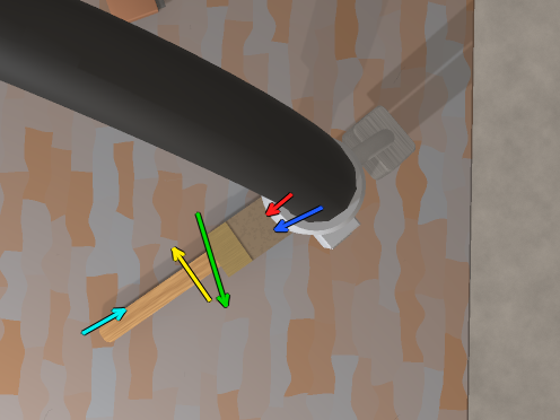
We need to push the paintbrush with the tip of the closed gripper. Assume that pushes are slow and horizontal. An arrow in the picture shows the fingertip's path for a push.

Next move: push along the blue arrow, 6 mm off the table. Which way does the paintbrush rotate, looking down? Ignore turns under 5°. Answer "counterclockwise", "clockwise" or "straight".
straight
